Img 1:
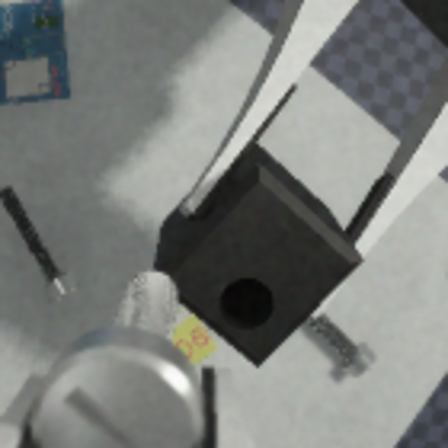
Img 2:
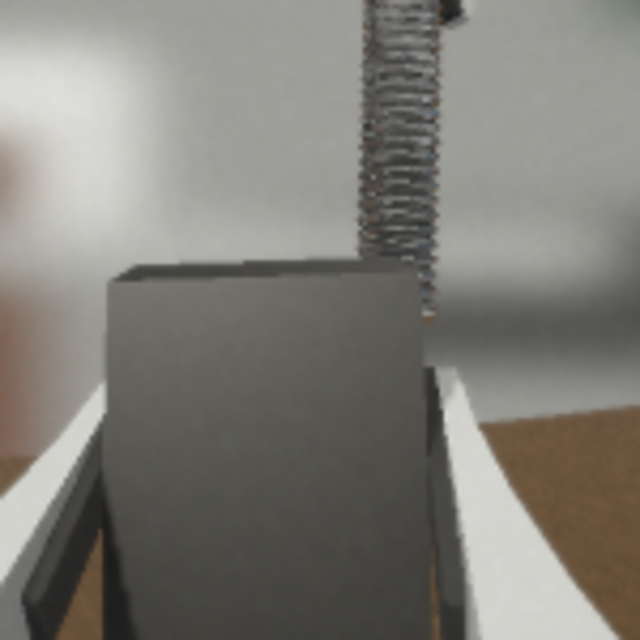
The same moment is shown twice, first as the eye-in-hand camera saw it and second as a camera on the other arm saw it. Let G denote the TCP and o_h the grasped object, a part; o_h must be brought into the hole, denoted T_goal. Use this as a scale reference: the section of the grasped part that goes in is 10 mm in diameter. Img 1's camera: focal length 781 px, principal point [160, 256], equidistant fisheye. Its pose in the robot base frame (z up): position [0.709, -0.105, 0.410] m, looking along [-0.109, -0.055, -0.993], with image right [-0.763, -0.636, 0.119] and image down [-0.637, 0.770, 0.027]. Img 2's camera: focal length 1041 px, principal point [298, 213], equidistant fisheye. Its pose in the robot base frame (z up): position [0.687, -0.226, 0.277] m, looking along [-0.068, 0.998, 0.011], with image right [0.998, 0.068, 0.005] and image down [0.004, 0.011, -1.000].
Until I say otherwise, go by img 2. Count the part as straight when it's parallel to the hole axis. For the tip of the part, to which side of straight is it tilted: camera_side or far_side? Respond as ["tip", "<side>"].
["tip", "far_side"]
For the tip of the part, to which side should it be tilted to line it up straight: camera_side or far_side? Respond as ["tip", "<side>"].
["tip", "camera_side"]
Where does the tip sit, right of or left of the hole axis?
Right
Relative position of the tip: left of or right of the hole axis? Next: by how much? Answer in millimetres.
Right, 15 mm
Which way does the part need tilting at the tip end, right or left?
Right
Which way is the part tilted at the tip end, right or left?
Left
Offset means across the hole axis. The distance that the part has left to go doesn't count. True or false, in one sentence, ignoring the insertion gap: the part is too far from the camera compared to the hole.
True, it is too far from the camera.
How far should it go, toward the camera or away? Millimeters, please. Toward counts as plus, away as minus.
+10 mm
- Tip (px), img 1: [151, 295]
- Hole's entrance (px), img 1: [246, 304]
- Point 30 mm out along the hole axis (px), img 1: [257, 372]
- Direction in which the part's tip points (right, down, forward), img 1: [0.05, -0.19, 0.98]
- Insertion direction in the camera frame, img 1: [0.05, -0.29, 0.96]
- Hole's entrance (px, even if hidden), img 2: [260, 309]
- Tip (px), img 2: [394, 320]
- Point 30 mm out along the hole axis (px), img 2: [260, 56]
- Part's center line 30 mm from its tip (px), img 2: [401, 76]
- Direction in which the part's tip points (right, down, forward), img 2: [-0.05, 0.97, -0.24]
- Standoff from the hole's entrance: 1 mm
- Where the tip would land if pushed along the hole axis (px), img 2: [395, 325]
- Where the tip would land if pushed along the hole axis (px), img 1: [151, 294]
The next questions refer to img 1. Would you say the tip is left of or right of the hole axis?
Left
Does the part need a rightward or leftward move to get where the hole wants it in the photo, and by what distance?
Rightward, 18 mm
